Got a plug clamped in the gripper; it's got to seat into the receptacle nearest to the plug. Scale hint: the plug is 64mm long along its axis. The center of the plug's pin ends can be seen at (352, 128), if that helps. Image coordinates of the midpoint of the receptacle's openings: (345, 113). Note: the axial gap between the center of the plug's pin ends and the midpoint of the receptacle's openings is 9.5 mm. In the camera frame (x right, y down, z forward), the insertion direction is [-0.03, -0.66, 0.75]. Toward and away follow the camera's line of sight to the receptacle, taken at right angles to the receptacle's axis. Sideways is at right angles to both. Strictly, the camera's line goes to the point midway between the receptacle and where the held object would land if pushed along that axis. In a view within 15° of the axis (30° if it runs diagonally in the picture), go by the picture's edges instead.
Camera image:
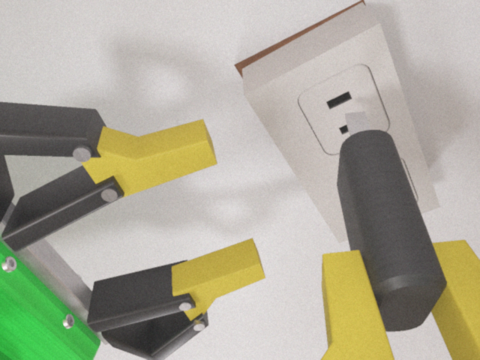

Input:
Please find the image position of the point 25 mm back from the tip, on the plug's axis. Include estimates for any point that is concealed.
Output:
(368, 183)
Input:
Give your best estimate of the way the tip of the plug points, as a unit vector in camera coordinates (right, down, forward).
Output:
[0.01, -0.75, 0.66]
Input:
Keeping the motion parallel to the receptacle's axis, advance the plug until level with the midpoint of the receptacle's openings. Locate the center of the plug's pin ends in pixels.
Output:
(346, 113)
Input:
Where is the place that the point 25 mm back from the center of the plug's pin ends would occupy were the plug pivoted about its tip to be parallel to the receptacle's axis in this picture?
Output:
(373, 176)
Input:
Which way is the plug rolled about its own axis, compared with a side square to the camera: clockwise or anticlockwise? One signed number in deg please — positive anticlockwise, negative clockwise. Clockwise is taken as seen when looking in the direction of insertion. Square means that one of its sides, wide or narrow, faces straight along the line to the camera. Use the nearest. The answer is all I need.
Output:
-16
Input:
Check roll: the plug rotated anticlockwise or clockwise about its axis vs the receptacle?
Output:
clockwise
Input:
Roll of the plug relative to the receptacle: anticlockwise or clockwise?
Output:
clockwise
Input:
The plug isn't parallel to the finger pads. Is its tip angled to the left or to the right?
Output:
right
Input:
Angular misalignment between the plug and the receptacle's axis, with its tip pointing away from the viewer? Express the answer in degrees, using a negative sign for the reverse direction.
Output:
-5
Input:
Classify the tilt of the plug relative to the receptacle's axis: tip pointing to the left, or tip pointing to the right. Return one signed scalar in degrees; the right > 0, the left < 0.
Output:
5
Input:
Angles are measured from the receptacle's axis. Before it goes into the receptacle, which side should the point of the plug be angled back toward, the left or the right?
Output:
It should be angled back toward the left.
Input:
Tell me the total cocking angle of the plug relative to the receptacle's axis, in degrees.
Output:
8
